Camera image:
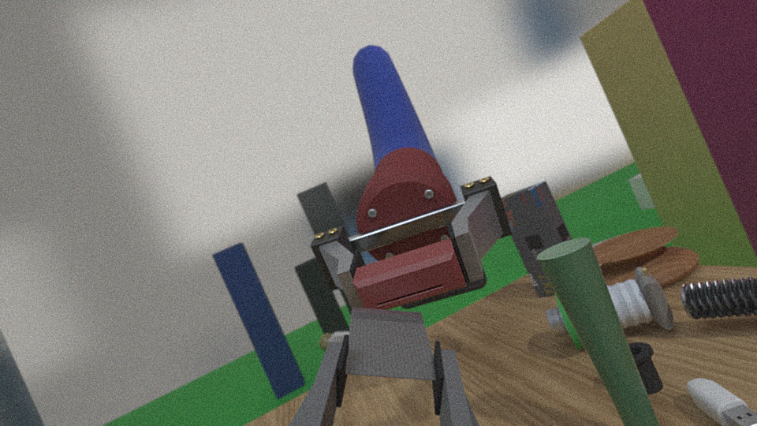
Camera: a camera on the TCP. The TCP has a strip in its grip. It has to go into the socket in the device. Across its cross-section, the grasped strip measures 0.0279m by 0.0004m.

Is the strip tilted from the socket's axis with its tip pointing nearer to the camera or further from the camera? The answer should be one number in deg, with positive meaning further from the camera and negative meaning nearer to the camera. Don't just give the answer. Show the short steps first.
Tip at (386, 310)
30 mm back along its center line: (390, 347)
If it were straight, that would be at (382, 358)
The difference has a component of 10.1 px nearer to the camera
At about 2.54 px/mm, that's 10.1 / 2.54 = 4.0 mm
Its rear end leans asin(4.0 / 30) = 8° that way, so its tip points further from the camera
=> 8
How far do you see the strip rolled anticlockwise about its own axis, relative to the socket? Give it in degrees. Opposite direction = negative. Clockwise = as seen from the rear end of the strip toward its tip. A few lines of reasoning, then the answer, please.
Across its tip, its midline runs from (353, 307) to (419, 312)
Matched to the socket, that would run from (355, 321) to (417, 299)
So it's rolled about 26° clockwise
=> -26
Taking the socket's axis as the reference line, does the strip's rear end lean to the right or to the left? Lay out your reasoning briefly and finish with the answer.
Tip at (386, 310)
30 mm back along its center line: (390, 347)
If it were straight, that would be at (382, 358)
The difference has a component of 7.5 px to the right
At about 3.01 px/mm, that's 7.5 / 3.01 = 2.5 mm
Its rear end leans asin(2.5 / 30) = 5° that way, so its tip points to the left
=> Right
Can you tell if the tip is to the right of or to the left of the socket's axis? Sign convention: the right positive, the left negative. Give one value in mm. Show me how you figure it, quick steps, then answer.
Tip at (386, 310), socket at (409, 295)
Gap along the axis ≈ 5.9 mm
Pushed straight in, it lands at (387, 302)
Its miss has a component of 21.9 px to the left
Scale that way ≈ 2.43 px/mm
Offset = 21.9 / 2.43 = 9.0 mm
=> -9.0
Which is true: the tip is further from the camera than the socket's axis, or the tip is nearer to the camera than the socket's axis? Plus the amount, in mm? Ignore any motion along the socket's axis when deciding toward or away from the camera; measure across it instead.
Further, 3.9 mm
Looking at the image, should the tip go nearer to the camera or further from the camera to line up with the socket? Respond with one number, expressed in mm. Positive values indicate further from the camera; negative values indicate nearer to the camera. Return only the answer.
-3.9
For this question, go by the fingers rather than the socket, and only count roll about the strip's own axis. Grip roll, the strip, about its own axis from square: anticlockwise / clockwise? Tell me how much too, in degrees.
Clockwise, 3°
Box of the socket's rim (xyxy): [377, 284, 442, 305]
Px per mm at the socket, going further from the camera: 2.2
